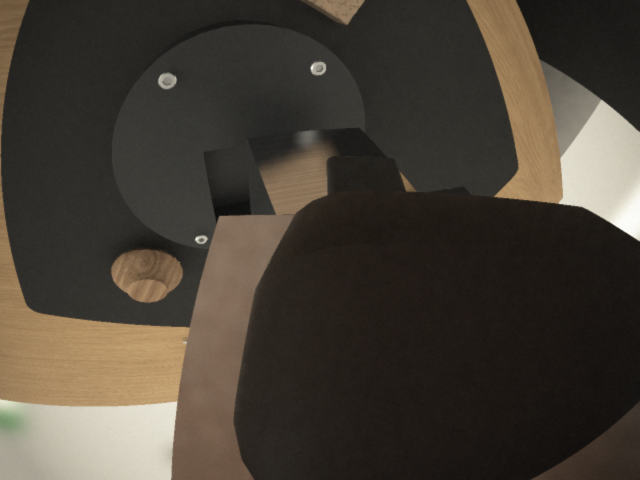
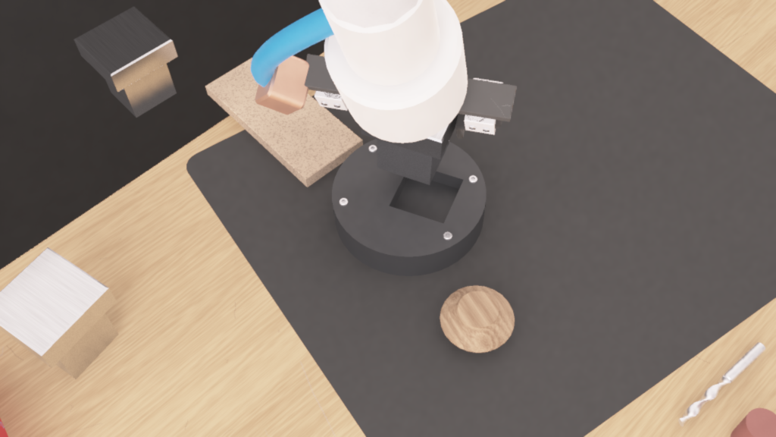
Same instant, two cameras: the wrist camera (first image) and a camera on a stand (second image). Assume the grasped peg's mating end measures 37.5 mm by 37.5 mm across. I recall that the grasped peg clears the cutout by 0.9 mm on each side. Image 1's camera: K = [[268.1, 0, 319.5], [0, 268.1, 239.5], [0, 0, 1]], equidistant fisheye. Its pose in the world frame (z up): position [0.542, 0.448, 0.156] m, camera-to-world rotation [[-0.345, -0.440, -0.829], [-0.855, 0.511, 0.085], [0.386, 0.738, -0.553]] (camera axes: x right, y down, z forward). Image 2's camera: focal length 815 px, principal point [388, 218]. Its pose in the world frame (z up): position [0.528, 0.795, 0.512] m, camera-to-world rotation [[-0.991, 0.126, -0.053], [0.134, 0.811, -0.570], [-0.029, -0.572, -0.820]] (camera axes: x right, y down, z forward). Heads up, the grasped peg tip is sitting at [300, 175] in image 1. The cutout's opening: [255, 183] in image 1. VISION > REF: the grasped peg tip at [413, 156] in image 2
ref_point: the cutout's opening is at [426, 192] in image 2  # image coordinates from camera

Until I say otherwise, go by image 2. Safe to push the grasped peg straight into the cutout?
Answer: No. Tilt the grasped peg's back end 2° left, pivoting on its tip. Shift the grasped peg 9 mm right and 17 mm towards the camera. Then slide it straight in.
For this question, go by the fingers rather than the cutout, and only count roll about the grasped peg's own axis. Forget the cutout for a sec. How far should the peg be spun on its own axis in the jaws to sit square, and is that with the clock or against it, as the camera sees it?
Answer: 7 degrees against the clock
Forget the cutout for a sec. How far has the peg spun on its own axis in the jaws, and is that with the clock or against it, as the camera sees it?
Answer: 7 degrees with the clock
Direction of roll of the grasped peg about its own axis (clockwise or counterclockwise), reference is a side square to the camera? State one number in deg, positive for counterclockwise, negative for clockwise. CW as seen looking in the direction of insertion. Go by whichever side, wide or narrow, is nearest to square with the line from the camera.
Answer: -18
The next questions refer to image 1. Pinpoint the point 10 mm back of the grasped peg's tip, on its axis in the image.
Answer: [310, 194]
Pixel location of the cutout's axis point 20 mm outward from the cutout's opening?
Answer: [267, 215]
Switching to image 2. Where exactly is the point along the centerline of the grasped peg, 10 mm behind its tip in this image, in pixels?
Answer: [413, 147]
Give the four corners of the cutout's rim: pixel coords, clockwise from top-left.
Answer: [410, 163], [463, 179], [443, 223], [388, 205]
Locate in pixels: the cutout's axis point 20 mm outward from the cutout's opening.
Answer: [426, 174]
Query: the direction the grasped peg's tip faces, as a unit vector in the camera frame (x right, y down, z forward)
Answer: [-0.01, 0.56, 0.83]
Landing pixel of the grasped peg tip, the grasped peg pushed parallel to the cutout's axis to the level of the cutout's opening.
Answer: [413, 172]
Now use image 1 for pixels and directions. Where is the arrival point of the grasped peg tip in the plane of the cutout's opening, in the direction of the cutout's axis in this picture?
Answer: [285, 150]
